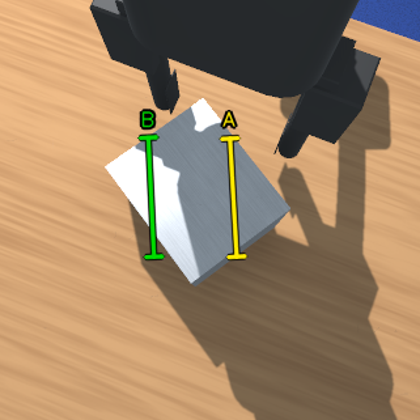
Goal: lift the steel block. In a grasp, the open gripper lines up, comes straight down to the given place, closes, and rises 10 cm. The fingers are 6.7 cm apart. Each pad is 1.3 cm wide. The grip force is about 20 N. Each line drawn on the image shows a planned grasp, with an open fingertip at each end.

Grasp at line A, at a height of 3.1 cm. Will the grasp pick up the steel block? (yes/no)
no
